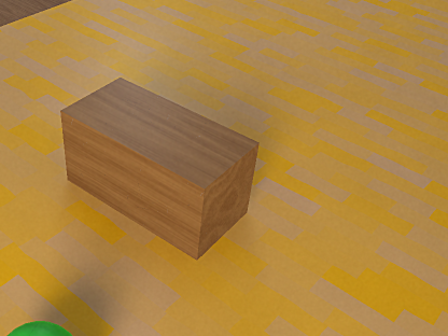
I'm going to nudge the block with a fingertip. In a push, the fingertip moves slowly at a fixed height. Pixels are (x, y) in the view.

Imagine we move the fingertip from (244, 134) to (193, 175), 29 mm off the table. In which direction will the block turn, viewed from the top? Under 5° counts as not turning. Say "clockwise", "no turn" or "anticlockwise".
clockwise
